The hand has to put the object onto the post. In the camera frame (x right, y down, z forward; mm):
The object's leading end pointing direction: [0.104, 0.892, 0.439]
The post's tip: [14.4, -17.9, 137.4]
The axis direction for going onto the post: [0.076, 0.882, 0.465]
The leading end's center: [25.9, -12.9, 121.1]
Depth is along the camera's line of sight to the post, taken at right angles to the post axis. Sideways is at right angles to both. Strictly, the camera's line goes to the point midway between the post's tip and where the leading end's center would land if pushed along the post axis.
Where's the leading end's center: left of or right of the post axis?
right

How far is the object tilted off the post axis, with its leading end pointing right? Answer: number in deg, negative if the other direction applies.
2

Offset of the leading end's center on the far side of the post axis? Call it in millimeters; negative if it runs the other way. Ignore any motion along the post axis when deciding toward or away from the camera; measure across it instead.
-15.1

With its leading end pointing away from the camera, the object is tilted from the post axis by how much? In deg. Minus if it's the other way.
-1
